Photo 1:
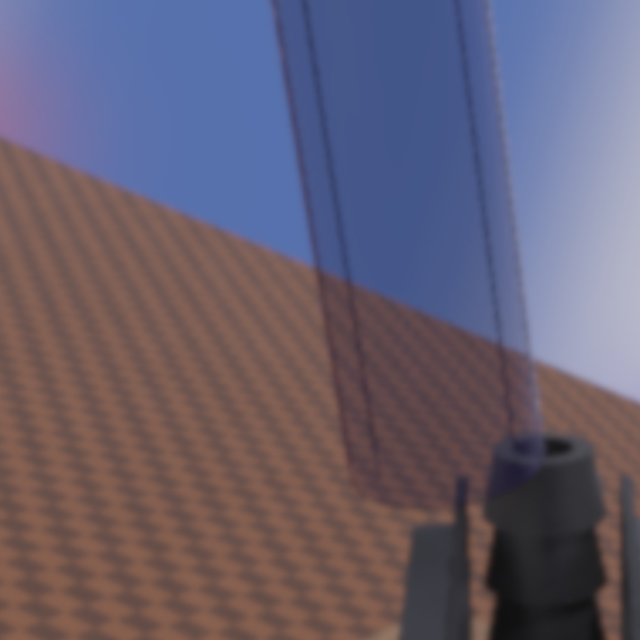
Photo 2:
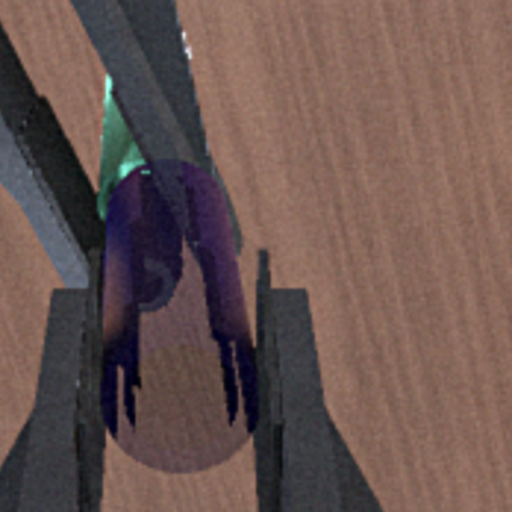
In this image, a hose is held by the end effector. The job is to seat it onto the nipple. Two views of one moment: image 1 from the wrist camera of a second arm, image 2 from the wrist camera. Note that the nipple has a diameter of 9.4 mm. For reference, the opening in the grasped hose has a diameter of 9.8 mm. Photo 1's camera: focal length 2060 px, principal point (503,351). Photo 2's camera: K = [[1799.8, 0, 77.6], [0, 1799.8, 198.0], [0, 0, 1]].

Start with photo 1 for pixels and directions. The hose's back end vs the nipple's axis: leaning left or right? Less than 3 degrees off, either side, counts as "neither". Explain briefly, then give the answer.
Leading end at (447,466)
30 mm back along its center line: (387,50)
If it were straight, that would be at (432,35)
The difference has a component of 43.4 px left
At about 15.37 px/mm, that's 43.4 / 15.37 = 2.8 mm
Its back end leans asin(2.8 / 30) = 5° that way, so its leading end points right
=> Left
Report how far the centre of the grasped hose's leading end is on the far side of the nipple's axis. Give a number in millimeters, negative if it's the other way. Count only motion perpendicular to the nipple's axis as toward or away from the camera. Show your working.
Photo 1: leading end at (447,466), nipple at (543,447)
Photo 2: leading end at (167,216), nipple at (143,285)
Let g be the gap along the axis, d the offset away from photo 1's camera, and s the offset to the right in photo 1
s ≈ -6.9 mm
In photo 1 it looks -1.2 mm out along the axis: 0.95 g + 0.32 d + 0.01 s = -1.2
In photo 2 it looks -7.9 mm out along the axis: 0.47 g + 0.77 d + 0.44 s = -7.9
Solving: g = 1.2 mm, d = -7.0 mm
=> -7.0
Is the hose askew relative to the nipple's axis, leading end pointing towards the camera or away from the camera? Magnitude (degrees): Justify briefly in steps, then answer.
If it were straight, the hose would be seen about 71° from end-on
It's seen about 64° from end-on
Its back end leans 71 - 64 = 7° towards the camera, so its leading end points away from the camera
=> 7 degrees away
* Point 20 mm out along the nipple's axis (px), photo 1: (537,179)
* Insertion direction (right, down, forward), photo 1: [0.02, 0.96, 0.28]
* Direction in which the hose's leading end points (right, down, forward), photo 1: [0.12, 0.91, 0.40]
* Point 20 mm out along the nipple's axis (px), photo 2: (141,374)
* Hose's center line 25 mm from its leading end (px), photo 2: (172,289)
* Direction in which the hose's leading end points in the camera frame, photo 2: [0.02, -0.28, 0.96]
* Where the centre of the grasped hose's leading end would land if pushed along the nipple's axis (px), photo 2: (167,212)
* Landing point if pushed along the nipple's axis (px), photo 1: (447,482)
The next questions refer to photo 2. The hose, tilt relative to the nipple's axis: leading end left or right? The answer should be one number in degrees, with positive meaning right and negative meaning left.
-1
